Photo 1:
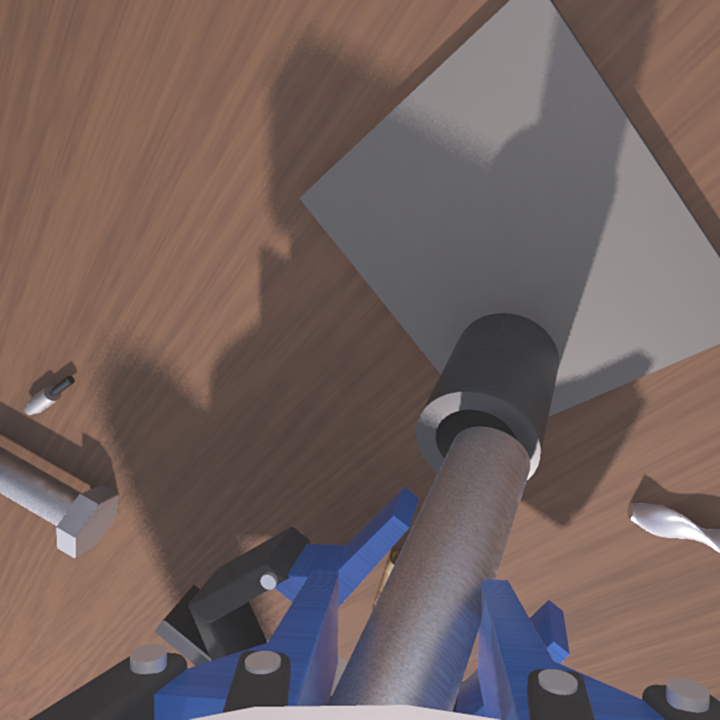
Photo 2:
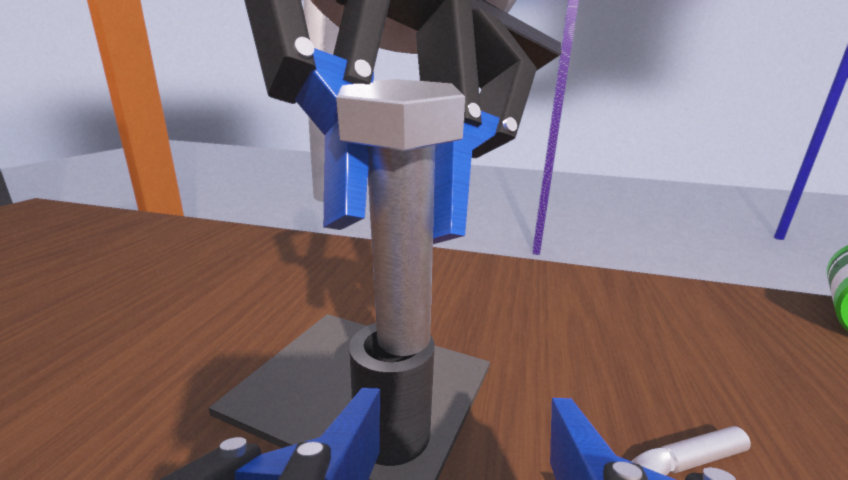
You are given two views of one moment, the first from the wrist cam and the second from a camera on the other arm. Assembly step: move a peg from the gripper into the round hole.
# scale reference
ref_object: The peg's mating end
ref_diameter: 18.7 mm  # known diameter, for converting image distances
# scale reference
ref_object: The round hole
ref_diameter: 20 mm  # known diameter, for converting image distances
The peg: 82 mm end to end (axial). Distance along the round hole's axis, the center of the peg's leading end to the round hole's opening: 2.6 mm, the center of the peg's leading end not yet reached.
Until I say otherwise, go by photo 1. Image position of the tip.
(490, 457)

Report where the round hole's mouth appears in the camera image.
(475, 444)

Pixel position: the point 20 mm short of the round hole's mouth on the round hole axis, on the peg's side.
(455, 500)

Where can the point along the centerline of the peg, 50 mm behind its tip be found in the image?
(413, 650)

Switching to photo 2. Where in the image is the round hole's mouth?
(392, 344)

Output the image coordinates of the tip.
(403, 336)

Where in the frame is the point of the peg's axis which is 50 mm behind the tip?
(401, 206)

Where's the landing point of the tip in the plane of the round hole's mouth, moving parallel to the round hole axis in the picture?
(403, 342)

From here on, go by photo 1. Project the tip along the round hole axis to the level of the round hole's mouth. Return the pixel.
(492, 450)

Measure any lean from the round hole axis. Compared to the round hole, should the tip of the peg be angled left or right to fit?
Left.

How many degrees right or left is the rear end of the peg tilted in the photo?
3° left.

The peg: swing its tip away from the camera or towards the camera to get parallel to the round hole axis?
away

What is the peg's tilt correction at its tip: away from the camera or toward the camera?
The tip needs 7° away from the camera.

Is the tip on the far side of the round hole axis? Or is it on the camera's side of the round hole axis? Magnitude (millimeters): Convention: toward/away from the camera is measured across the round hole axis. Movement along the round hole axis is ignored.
far side, 0.2 mm

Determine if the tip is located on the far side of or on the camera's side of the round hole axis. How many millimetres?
far side, 0.2 mm

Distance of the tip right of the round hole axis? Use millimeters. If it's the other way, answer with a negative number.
4.1

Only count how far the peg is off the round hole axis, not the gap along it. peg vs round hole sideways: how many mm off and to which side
4.1 mm, right

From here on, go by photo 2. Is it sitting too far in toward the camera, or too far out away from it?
Too far out away from it

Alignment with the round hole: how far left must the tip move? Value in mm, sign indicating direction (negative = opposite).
4.0

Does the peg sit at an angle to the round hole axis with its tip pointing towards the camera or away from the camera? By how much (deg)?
away, 7°

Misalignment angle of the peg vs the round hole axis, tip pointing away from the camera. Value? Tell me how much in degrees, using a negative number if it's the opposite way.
7
